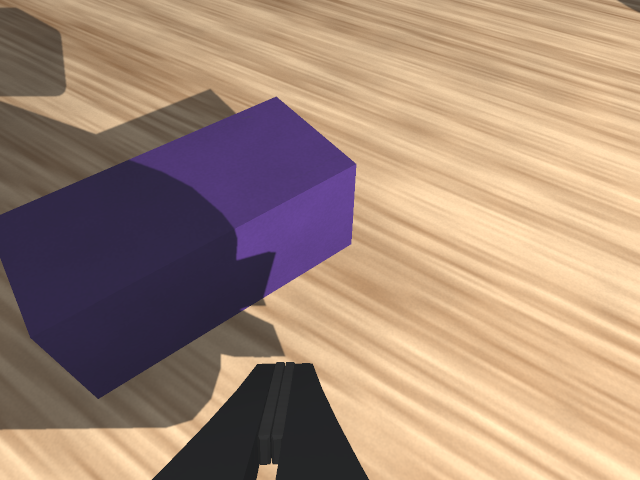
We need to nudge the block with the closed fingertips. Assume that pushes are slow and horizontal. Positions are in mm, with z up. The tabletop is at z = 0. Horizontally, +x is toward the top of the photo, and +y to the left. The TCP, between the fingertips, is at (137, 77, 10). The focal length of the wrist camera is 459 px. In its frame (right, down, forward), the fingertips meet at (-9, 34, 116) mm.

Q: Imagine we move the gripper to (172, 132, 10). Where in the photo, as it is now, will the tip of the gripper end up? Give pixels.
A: (108, 262)

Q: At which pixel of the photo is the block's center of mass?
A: (195, 234)

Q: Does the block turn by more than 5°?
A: Yes.

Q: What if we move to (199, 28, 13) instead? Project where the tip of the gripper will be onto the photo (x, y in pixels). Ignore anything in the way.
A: (441, 185)

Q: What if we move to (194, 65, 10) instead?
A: (329, 205)

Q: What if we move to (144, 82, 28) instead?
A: (256, 311)
